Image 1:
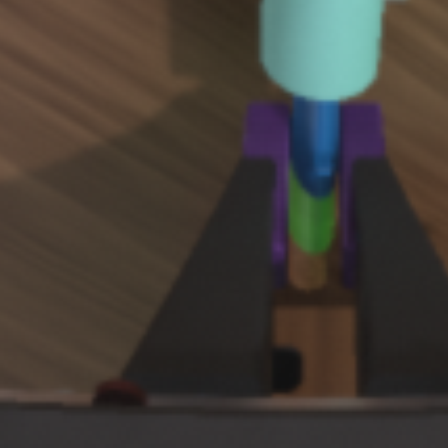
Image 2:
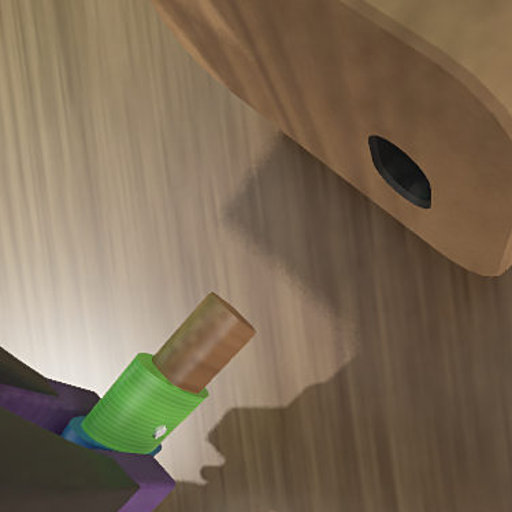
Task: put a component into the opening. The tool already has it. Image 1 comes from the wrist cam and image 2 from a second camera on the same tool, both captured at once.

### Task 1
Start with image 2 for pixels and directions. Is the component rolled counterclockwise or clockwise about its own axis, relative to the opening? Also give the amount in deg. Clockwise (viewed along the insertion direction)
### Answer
Counterclockwise, 5°

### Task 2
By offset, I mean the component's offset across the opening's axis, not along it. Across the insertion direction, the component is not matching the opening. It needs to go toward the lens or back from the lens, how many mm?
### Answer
Toward the lens, 2.6 mm.

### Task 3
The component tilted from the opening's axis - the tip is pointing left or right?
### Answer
Right

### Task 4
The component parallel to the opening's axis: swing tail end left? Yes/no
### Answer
No

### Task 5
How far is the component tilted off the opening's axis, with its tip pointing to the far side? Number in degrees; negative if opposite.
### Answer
-1
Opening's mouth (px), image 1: (280, 368)
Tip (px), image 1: (306, 271)
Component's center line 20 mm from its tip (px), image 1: (312, 163)
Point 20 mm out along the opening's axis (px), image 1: (277, 276)
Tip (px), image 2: (234, 312)
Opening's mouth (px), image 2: (400, 174)
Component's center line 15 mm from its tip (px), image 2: (152, 402)
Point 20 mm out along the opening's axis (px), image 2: (258, 333)
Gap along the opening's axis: 20.2 mm
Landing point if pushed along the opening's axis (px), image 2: (368, 154)
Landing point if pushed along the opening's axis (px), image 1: (307, 364)

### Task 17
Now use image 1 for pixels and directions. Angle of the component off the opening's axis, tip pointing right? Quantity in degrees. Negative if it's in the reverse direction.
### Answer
-3
